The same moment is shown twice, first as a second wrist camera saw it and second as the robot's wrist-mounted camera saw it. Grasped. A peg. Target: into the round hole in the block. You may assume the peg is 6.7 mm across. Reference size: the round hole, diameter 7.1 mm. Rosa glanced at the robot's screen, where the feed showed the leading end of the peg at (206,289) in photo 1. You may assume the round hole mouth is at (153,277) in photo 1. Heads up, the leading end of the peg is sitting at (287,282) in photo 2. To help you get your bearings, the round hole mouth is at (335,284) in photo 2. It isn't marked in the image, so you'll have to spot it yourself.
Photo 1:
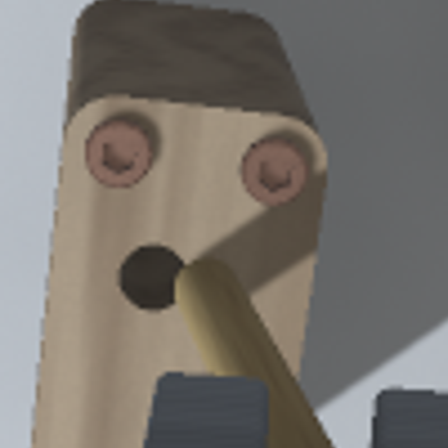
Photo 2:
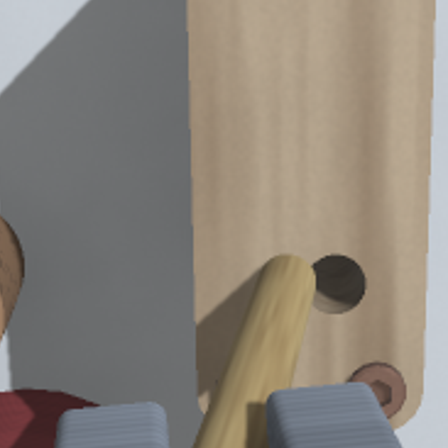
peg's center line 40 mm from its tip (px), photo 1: (272,418)
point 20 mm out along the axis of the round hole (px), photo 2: (342,331)
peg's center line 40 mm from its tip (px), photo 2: (249,400)
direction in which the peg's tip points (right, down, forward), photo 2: [0.15, -0.39, 0.91]
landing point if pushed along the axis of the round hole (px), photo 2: (287,281)
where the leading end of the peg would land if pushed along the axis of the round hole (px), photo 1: (206,288)

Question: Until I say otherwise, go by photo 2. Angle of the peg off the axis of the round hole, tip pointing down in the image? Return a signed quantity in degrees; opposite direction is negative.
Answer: -1.8

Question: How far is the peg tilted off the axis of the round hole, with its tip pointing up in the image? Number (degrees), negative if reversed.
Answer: 1.8

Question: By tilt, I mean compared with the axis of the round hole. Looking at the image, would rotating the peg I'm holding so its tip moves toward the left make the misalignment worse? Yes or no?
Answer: No

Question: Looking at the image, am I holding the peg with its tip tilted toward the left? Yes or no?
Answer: No
